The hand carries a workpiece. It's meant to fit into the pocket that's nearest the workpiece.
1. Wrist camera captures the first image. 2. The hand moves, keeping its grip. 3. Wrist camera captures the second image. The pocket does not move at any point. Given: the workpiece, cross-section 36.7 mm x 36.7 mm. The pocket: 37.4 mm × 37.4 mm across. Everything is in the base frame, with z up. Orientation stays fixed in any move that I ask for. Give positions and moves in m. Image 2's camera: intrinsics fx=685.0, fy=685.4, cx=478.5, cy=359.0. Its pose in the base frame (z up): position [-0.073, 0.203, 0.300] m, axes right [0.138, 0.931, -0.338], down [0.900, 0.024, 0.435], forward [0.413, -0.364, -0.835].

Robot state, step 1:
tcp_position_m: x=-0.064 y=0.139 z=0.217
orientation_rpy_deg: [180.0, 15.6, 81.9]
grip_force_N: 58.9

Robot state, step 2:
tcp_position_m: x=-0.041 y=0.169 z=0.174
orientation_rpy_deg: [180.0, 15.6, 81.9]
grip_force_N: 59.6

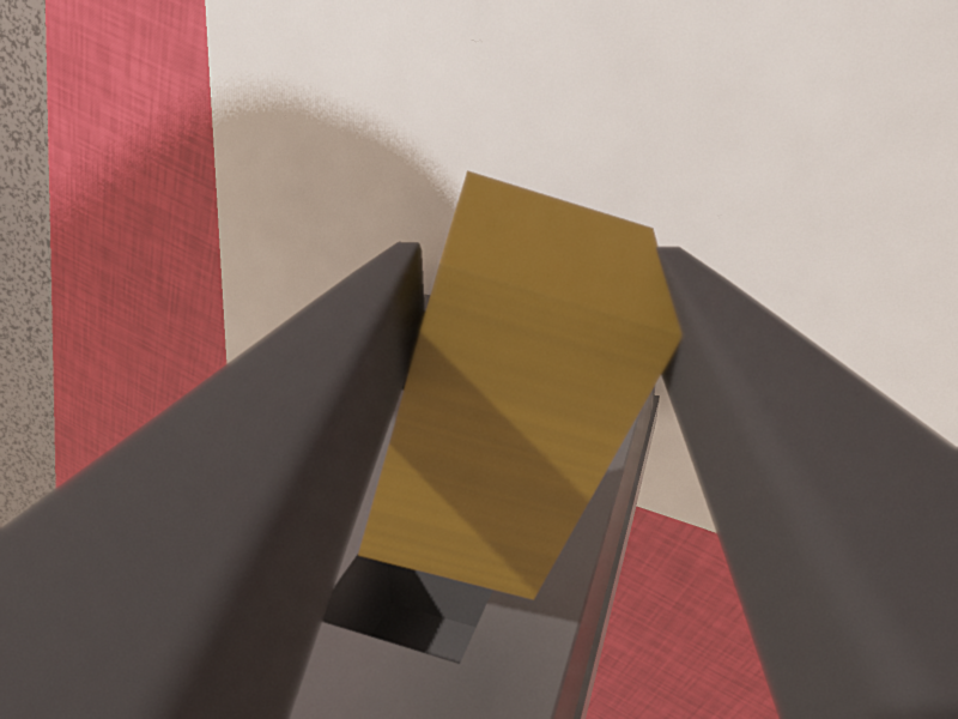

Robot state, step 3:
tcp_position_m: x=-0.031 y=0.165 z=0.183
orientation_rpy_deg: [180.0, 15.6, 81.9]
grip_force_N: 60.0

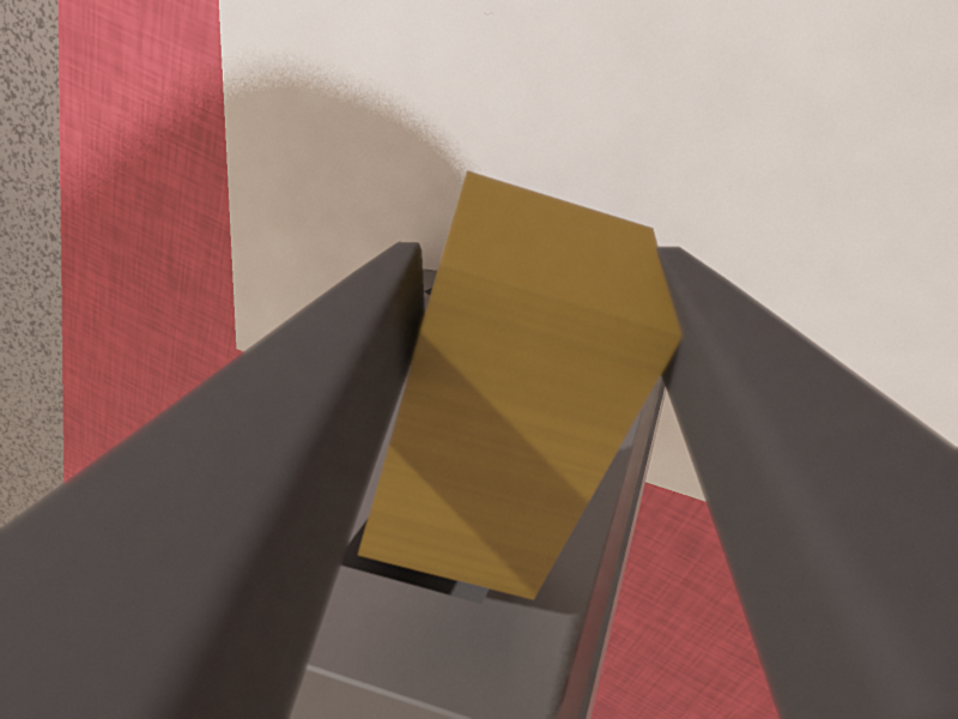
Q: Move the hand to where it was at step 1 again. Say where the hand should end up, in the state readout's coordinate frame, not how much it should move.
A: x=-0.064 y=0.139 z=0.217

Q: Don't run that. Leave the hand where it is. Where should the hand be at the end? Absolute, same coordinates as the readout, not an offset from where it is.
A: x=-0.031 y=0.165 z=0.183
